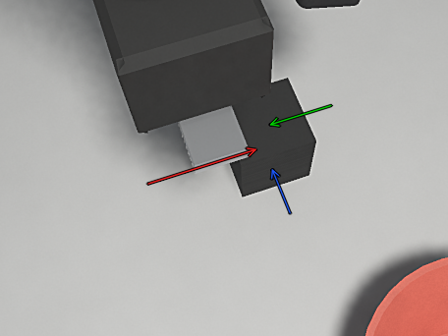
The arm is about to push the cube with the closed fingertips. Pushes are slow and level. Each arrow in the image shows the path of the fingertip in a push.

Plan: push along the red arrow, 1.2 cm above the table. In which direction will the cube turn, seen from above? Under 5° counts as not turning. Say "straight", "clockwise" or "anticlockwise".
straight
